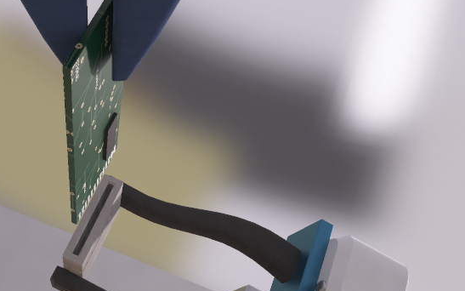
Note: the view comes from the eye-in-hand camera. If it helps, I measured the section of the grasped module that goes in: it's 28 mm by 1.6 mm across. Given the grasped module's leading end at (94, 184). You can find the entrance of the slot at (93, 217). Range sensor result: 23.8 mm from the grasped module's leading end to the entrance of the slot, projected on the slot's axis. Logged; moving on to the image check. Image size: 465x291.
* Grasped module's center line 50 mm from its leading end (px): (98, 69)
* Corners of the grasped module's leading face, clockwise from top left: (111, 146), (116, 148), (76, 225), (71, 222)
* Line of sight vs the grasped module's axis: 28 degrees
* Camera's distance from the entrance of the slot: 17.5 cm
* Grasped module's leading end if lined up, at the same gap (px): (95, 184)
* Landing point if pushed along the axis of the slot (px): (93, 217)
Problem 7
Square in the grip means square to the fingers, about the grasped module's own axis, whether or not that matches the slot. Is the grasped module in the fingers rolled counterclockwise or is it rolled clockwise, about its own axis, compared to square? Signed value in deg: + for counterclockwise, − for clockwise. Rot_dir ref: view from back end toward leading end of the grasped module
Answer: -25
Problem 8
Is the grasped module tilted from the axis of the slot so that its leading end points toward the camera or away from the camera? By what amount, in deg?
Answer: 0 degrees
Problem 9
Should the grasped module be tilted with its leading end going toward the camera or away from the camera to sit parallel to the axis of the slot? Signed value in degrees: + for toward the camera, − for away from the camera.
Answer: 0
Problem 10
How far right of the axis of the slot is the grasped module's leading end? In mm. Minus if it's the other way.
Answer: 0
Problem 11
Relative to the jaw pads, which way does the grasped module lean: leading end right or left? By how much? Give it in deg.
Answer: Left, 1 degree
